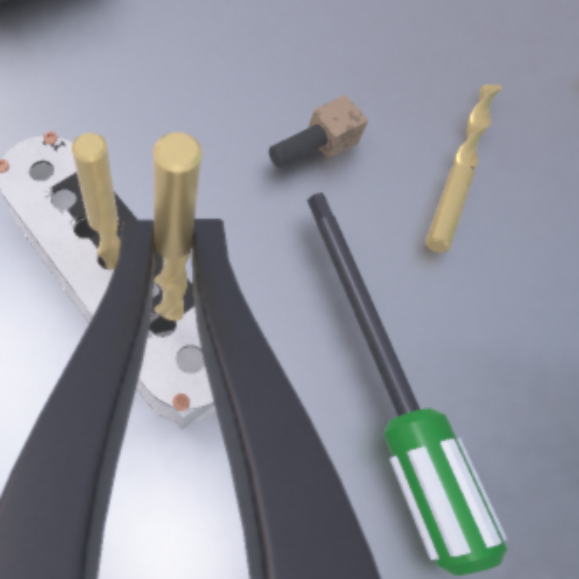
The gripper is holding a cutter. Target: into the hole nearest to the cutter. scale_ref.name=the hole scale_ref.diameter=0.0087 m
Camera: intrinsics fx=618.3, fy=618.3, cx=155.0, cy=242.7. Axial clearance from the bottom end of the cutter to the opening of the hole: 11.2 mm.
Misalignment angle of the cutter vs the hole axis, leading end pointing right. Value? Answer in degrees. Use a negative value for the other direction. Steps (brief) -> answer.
Leading end at (169, 312)
50 mm back along its center line: (173, 232)
If it were straight, that would be at (169, 230)
The difference has a component of 3.8 px right
At about 4.65 px/mm, that's 3.8 / 4.65 = 0.8 mm
Its upper end leans asin(0.8 / 50) = 1° that way, so its leading end points left
So: -1
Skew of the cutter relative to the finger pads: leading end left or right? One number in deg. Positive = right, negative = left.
-1
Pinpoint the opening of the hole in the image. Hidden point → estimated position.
(162, 323)
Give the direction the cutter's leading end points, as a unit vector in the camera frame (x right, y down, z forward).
[0.00, 0.45, 0.89]
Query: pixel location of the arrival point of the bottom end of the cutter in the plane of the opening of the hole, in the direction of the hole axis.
(168, 326)
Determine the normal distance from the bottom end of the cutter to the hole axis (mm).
2.2 mm
